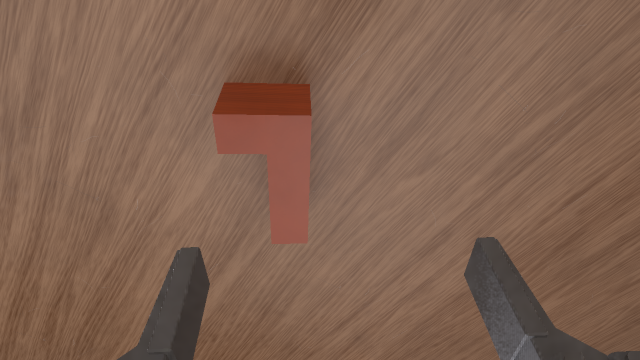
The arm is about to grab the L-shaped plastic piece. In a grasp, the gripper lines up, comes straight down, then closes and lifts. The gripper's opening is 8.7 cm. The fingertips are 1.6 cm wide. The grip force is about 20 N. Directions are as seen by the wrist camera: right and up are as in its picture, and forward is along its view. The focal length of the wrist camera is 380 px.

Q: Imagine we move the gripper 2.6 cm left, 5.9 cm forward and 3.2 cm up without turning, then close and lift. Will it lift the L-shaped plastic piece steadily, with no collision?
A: Yes

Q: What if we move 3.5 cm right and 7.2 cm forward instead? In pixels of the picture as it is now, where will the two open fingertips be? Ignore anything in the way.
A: [316, 234] and [483, 229]

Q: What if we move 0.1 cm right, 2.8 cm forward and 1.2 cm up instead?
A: [230, 220] and [445, 214]
